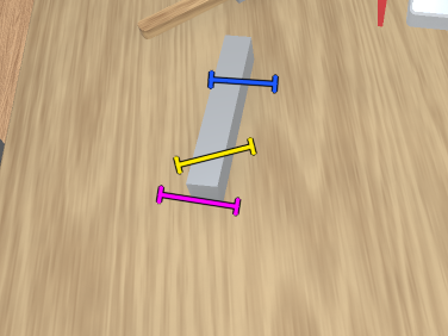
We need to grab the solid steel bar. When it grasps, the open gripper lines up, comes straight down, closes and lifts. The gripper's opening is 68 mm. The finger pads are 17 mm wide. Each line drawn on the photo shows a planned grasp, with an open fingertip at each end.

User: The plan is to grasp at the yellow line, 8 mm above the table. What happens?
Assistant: It swings in the fingers, since they grip too far from its center of mass.
